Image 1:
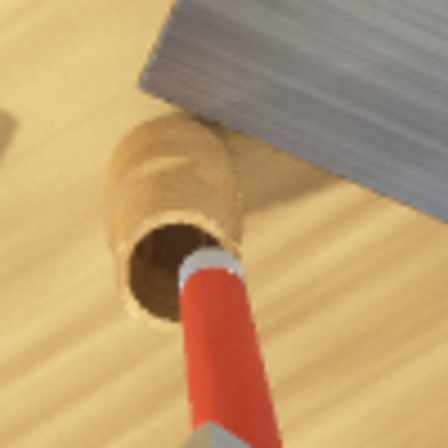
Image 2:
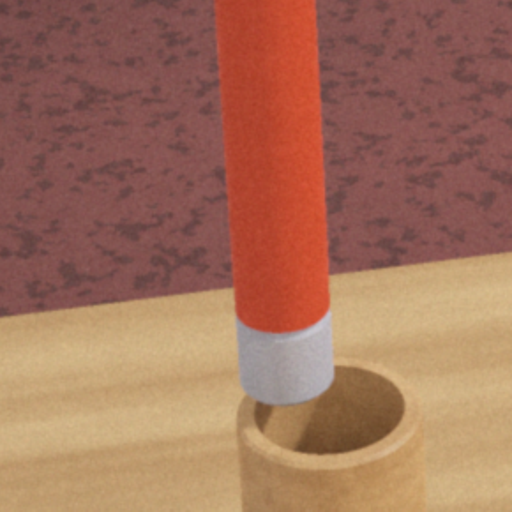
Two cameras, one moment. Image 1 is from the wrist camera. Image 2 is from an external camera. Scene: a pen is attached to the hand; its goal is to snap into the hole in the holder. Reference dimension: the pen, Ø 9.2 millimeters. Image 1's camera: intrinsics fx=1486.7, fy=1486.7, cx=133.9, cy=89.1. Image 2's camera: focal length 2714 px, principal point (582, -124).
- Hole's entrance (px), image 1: (178, 272)
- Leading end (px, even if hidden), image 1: (210, 277)
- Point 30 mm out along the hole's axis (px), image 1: (185, 348)
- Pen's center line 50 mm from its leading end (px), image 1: (233, 422)
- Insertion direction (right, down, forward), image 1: [0.00, -0.19, 0.98]
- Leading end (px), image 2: (287, 384)
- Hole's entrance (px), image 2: (329, 409)
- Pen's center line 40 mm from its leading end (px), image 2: (266, 23)
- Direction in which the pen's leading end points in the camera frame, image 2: [0.00, 0.91, 0.41]
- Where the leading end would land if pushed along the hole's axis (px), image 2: (288, 400)
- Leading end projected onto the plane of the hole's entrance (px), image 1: (209, 273)
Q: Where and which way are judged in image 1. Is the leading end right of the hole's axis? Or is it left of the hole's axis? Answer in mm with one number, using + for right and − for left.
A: +4.4
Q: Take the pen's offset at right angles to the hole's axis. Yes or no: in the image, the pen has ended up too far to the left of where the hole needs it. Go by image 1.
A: No
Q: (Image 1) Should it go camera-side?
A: Yes.
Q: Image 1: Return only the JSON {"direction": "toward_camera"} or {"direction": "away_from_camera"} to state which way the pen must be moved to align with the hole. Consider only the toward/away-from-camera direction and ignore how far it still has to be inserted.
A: {"direction": "toward_camera"}
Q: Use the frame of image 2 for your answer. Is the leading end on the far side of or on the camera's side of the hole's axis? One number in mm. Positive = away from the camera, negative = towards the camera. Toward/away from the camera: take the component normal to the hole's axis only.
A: +2.0
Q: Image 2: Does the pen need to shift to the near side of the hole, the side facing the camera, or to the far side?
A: near
